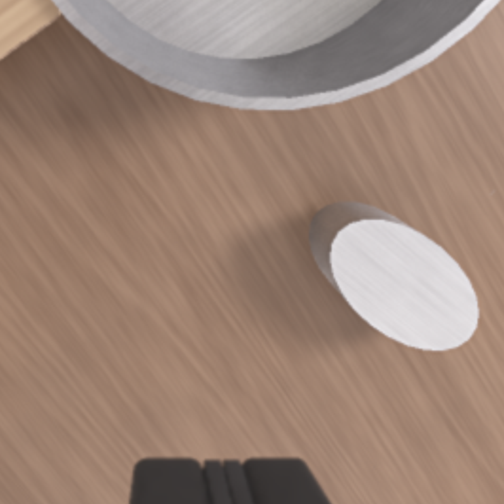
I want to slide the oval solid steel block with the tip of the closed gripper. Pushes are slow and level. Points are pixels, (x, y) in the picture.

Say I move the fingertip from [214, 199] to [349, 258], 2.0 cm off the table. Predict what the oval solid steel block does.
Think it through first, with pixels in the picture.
In the picture, it goes mostly right.
The center of mass is at [390, 273]. Projected to the push's height, it's at [393, 276].
The push's line passes through the center of mass.
Pushing right, through the center of mass, slides it with almost no turn.
Answer: It slides along with almost no turn.
